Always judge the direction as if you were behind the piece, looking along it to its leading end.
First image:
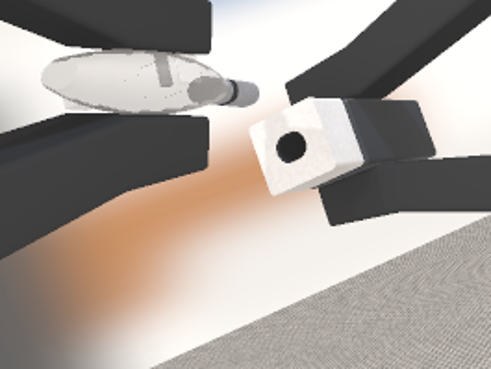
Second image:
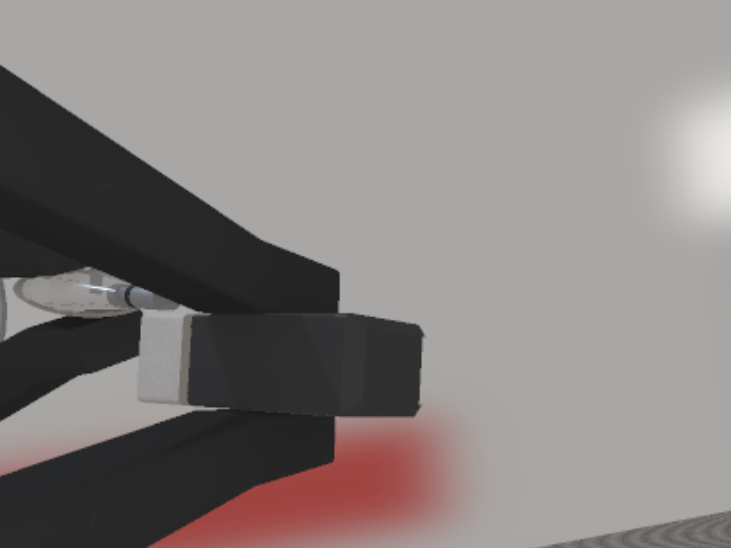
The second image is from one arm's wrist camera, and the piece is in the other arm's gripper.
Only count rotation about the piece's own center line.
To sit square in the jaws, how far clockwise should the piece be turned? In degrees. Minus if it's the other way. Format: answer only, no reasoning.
+20

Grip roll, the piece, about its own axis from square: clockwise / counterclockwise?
Counterclockwise
